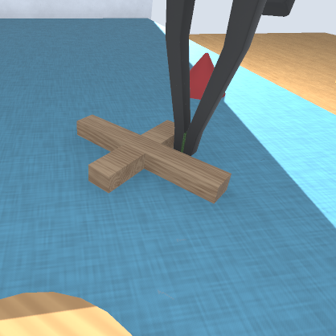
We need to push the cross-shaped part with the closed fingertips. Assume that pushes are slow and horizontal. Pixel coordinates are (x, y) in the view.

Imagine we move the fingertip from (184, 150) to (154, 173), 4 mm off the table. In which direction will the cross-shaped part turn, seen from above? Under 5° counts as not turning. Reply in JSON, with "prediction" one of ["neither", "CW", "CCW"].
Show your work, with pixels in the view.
In the view, it goes mostly left.
The center of mass is at (142, 151).
The push's line passes below the center of mass.
Pushing left, below the center of mass, turns it clockwise.
Answer: {"prediction": "CW"}
